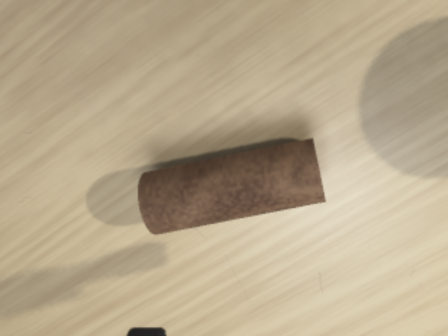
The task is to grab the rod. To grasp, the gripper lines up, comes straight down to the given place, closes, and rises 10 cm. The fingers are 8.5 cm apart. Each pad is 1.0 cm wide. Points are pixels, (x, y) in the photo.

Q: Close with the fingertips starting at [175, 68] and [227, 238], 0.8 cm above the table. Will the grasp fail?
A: No.
